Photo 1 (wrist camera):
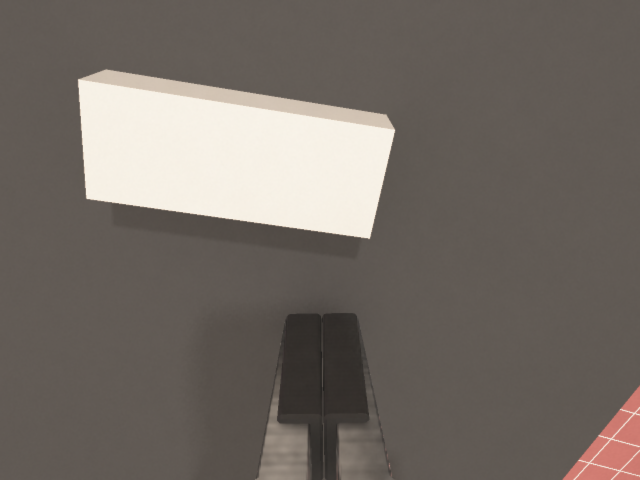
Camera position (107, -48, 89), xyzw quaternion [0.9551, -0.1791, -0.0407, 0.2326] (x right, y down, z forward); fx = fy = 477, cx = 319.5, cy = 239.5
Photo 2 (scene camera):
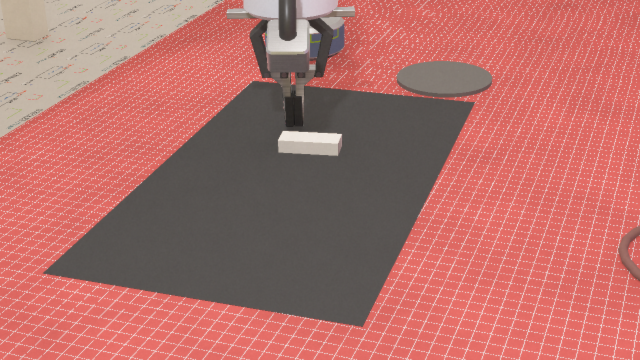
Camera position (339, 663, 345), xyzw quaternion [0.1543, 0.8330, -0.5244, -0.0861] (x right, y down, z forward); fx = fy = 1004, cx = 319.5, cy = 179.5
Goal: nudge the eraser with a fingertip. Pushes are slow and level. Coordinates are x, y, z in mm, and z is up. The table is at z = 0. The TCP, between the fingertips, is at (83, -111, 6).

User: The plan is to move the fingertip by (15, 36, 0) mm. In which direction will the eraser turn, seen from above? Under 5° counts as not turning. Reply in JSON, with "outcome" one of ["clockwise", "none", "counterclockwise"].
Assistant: {"outcome": "counterclockwise"}

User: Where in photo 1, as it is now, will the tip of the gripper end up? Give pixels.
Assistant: (329, 172)

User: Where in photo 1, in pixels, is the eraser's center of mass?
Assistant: (240, 155)

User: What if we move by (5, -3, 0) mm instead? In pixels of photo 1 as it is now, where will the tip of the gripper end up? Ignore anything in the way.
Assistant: (349, 345)
